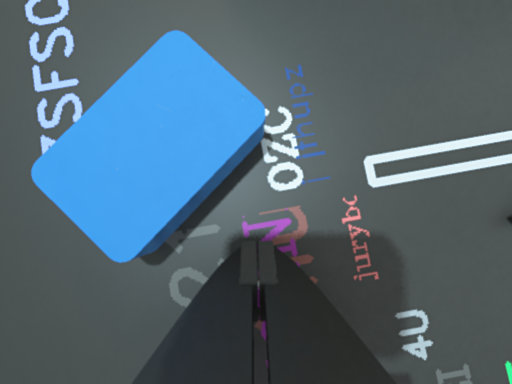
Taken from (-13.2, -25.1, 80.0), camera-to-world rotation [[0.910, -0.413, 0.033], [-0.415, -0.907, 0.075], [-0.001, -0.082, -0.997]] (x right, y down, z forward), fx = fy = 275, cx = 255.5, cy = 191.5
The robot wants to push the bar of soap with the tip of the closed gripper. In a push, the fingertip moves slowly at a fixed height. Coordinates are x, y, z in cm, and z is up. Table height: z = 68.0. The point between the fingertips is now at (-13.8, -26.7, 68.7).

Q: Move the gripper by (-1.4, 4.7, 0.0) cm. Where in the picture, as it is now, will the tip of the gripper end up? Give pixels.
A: (179, 167)

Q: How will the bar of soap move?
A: It slides along with almost no turn.
